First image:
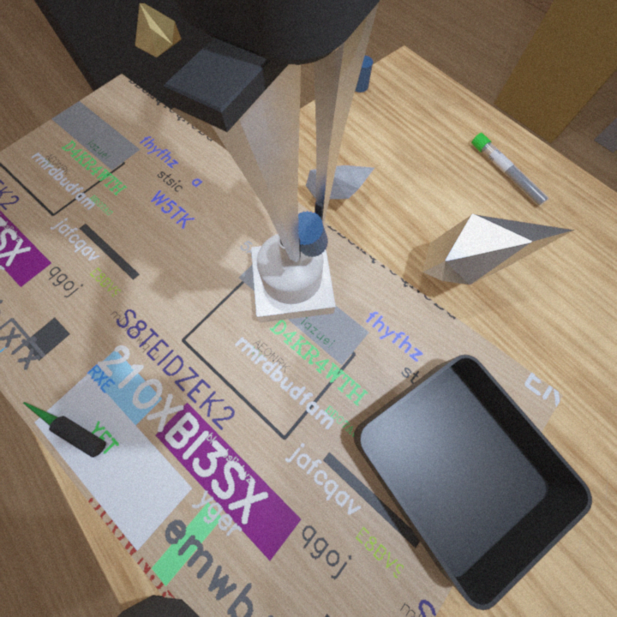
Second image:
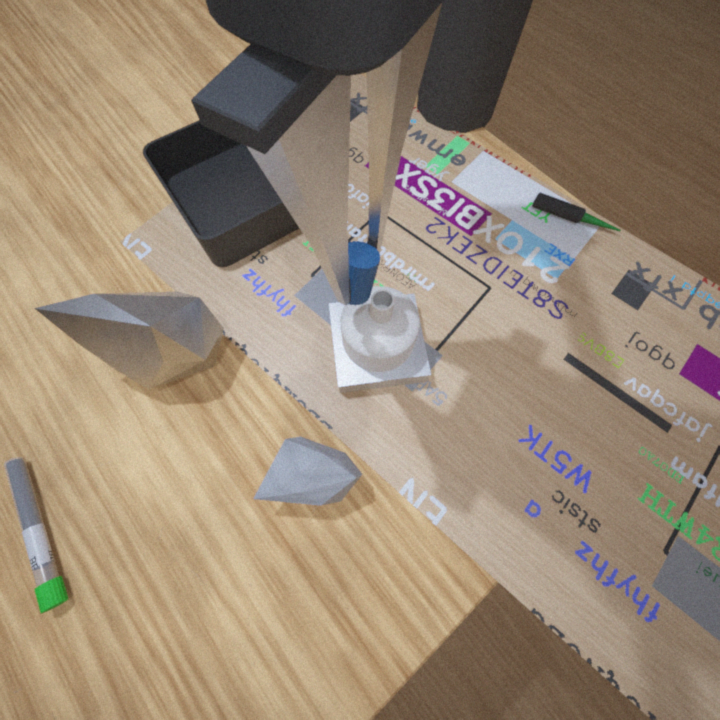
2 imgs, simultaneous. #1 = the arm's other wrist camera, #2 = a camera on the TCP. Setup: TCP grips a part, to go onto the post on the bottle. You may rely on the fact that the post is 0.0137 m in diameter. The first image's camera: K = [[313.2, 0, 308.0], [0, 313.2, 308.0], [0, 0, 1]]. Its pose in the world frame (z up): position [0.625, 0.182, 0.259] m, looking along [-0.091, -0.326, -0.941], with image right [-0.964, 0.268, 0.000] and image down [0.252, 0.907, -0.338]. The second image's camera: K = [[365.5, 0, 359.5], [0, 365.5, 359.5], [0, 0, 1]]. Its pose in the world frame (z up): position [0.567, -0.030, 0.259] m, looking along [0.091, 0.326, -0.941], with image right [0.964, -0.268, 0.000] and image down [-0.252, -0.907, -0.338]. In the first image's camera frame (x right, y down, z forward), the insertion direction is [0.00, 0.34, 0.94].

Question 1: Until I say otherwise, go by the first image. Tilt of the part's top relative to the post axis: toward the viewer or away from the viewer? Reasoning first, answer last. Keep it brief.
Bottom at (313, 242)
20 mm back along its center line: (308, 232)
If it were straight, that would be at (313, 224)
The difference has a component of 6.3 px toward the viewer
At about 1.4 px/mm, that's 6.3 / 1.4 = 4.5 mm
Its top leans asin(4.5 / 20) = 13° that way, so its bottom points away from the viewer
=> Toward
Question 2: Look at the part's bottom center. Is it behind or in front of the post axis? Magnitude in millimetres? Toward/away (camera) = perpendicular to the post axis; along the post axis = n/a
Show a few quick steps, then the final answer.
The first image: bottom at (313, 242), post at (287, 240)
The second image: bottom at (352, 291), post at (382, 299)
Let g be the gap along the axis, d the offset away from the first image's camera, and s the offset to the right in the first image
s ≈ 17.0 mm
In the first image it looks -2.9 mm out along the axis: 0.53 g + 0.84 d - 0.06 s = -2.9
In the second image it looks 2.5 mm out along the axis: 0.49 g - 0.86 d - 0.15 s = 2.5
Solving: g = 3.0 mm, d = -4.1 mm
=> In front, 4.1 mm
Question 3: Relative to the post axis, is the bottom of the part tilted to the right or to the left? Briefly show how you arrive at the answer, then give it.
Bottom at (313, 242)
20 mm back along its center line: (308, 232)
If it were straight, that would be at (313, 224)
The difference has a component of 5.8 px to the left
At about 1.64 px/mm, that's 5.8 / 1.64 = 3.5 mm
Its top leans asin(3.5 / 20) = 10° that way, so its bottom points to the right
=> Right
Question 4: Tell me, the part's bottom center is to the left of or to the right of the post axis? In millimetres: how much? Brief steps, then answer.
Bottom at (313, 242), post at (287, 240)
Gap along the axis ≈ 3.1 mm
Pushed straight on, it lands at (312, 244)
Its miss has a component of 24.9 px to the right
Scale that way ≈ 1.47 px/mm
Offset = 24.9 / 1.47 = 16.9 mm
=> Right, 16.9 mm
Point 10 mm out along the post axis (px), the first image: (286, 232)
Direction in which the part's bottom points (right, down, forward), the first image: [0.17, 0.10, 0.98]
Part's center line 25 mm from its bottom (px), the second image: (360, 257)
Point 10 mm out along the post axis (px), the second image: (383, 290)
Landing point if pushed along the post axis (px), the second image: (352, 294)
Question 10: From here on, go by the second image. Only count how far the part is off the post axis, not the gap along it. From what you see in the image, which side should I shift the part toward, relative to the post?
The right
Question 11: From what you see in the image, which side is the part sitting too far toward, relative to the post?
The left
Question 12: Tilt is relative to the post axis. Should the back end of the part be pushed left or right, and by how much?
Left, 9°
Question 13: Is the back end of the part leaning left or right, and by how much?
Right, 9°
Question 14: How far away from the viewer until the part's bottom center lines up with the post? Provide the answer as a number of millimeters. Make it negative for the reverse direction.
-2.6
